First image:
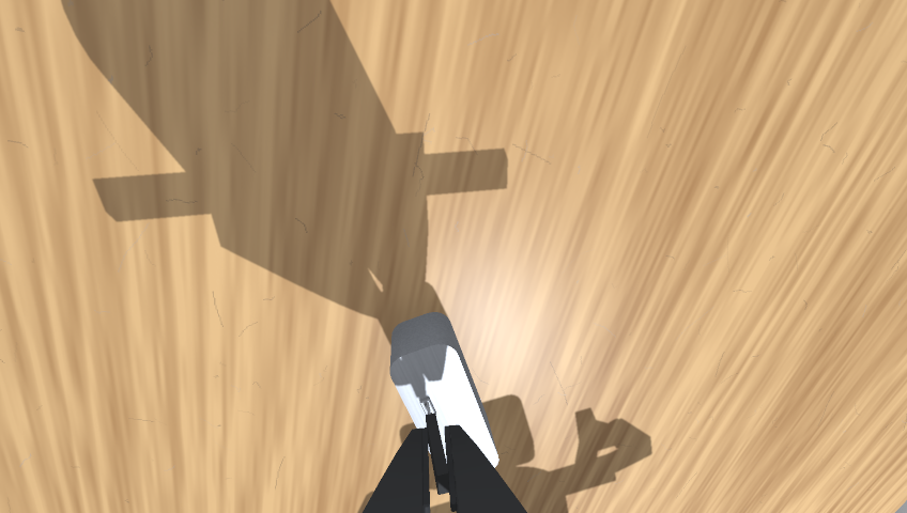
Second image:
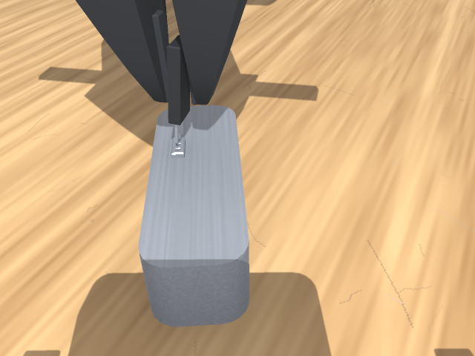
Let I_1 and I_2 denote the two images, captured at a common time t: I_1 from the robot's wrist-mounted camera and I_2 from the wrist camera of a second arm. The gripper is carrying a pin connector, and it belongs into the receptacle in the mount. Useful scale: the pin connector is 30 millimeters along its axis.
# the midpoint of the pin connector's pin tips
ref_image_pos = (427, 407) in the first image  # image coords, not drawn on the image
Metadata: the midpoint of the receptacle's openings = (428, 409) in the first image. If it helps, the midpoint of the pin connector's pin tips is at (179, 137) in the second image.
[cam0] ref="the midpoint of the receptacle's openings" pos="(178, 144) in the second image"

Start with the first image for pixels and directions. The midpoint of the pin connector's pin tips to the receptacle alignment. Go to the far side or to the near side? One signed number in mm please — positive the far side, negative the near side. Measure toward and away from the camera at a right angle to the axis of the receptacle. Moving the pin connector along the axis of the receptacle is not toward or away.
1.9
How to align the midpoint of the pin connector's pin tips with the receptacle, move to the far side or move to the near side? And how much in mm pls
far side, 1.9 mm
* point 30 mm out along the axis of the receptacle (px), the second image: (166, 46)
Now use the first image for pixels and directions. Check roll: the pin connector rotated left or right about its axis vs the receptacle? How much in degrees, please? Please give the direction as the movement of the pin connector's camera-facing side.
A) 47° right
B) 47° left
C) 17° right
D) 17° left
C
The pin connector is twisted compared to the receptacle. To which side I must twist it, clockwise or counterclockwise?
Counterclockwise
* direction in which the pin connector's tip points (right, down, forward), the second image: [-0.07, 0.79, 0.60]
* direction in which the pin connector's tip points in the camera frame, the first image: [-0.21, -0.33, 0.92]
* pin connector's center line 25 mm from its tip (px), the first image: (440, 469)
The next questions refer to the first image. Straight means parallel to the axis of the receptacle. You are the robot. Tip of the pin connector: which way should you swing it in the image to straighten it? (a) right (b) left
a
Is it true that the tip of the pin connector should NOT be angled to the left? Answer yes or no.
yes
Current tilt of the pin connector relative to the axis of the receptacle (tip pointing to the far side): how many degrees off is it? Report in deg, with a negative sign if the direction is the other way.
1
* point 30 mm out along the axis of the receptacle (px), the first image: (435, 489)
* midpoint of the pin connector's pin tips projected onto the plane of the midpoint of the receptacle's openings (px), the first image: (427, 405)
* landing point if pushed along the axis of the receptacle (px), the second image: (179, 141)
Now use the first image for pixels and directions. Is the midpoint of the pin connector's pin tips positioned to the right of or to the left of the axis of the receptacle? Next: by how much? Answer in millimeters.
left, 0.1 mm
